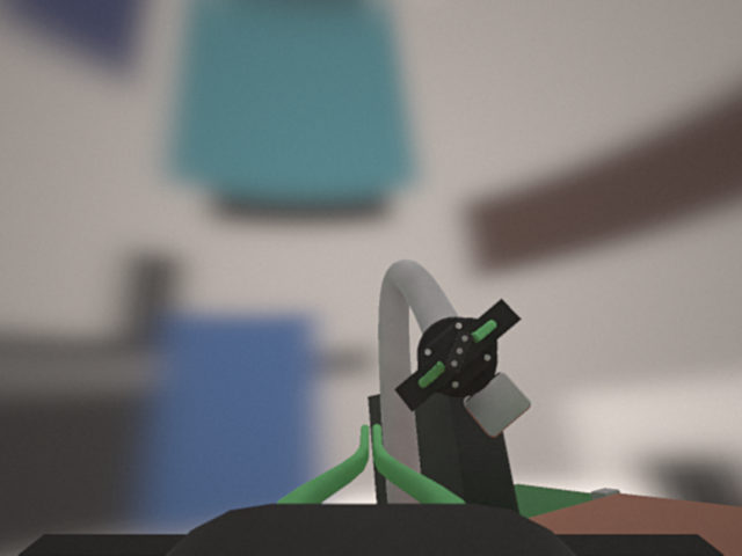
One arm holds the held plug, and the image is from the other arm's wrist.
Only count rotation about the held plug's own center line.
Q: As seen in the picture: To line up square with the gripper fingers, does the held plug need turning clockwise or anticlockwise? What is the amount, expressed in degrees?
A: 26 degrees clockwise
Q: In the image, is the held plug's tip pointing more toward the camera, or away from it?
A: toward
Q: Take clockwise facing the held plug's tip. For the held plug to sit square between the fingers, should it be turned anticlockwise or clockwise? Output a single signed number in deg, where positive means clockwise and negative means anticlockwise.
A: 26
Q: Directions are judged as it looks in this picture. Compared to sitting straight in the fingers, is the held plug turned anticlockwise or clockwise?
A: anticlockwise
